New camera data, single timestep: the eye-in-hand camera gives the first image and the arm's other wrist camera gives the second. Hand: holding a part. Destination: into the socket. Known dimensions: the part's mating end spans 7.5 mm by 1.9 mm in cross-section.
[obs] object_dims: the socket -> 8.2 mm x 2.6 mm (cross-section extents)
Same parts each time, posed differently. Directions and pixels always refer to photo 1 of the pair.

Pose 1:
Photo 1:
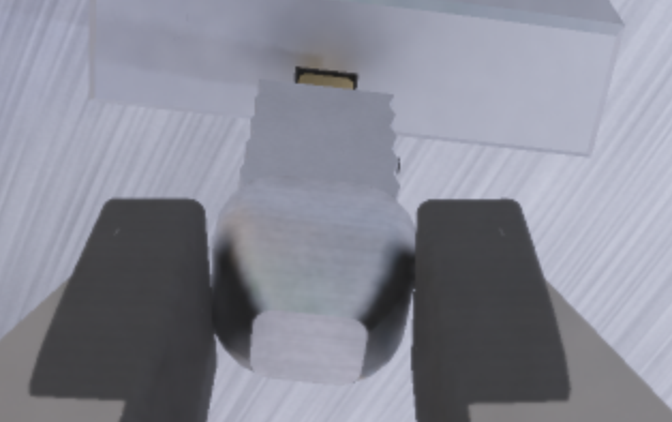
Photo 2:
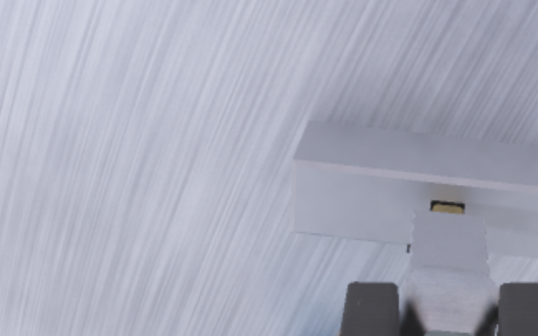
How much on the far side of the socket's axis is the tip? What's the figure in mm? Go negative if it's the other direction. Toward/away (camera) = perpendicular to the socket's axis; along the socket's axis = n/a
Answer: -0.1
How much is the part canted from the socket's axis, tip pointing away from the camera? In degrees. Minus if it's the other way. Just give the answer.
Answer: 0
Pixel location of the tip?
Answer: (325, 80)
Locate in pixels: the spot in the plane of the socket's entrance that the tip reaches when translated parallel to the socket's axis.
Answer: (326, 80)
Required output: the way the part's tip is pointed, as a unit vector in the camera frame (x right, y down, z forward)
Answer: [0.01, -0.47, 0.88]

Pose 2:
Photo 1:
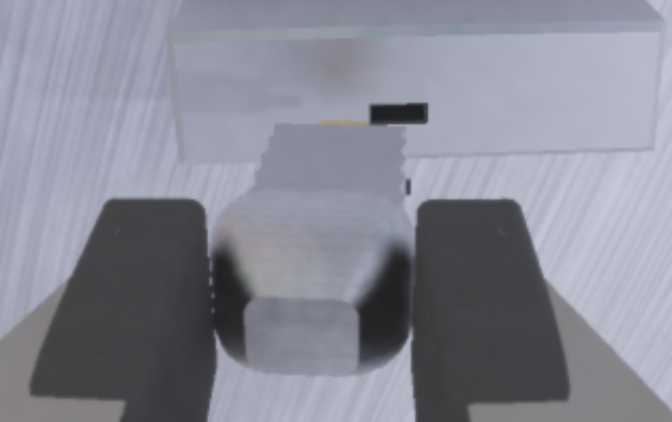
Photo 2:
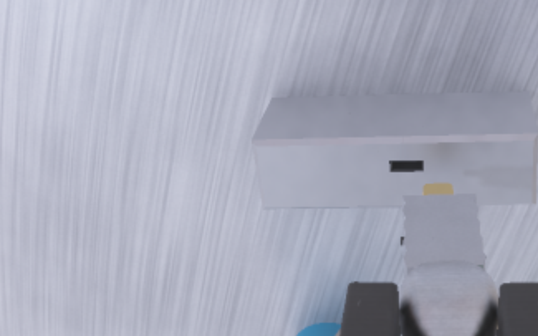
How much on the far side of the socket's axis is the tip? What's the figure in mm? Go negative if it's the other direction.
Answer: -1.9
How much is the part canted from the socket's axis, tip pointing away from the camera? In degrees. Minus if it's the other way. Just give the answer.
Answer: 4
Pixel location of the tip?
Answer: (343, 125)
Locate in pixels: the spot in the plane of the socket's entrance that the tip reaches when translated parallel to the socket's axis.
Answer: (344, 105)
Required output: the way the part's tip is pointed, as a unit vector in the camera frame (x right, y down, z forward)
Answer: [0.06, -0.34, 0.94]

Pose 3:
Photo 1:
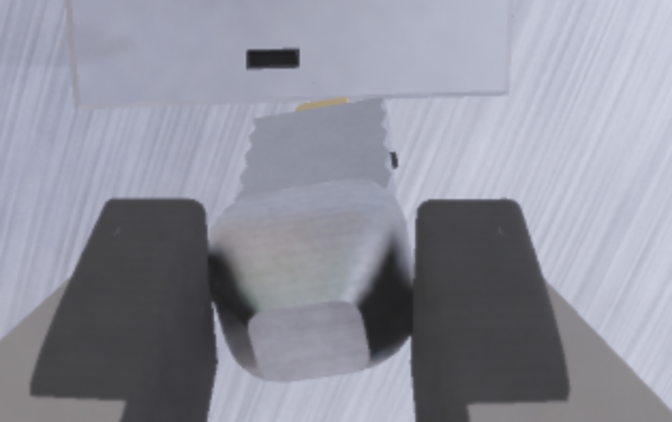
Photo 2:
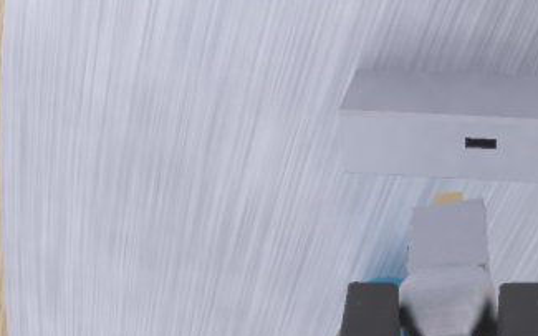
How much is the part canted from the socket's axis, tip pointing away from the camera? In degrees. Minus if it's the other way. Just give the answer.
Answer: -3
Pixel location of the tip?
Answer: (323, 105)
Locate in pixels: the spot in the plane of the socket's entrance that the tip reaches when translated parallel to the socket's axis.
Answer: (312, 57)
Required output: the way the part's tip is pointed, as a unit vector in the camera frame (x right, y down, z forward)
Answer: [0.00, -0.40, 0.92]

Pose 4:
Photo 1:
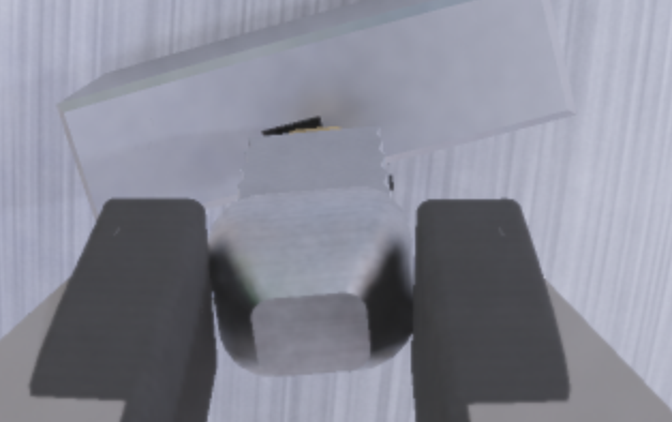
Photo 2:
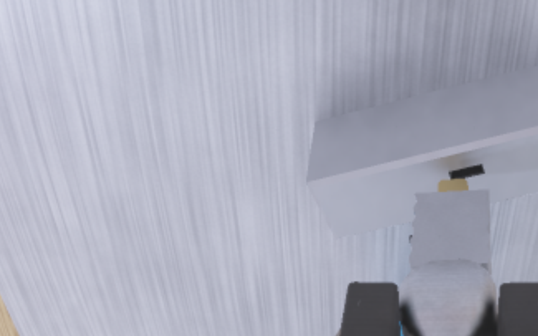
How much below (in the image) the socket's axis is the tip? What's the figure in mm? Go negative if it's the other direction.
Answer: -0.8
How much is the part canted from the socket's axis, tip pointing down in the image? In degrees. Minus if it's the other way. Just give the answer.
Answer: -5
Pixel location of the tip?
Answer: (316, 133)
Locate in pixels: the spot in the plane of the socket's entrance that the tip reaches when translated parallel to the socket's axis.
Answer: (317, 129)
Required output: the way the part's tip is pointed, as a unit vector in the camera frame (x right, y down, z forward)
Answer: [-0.02, -0.32, 0.95]
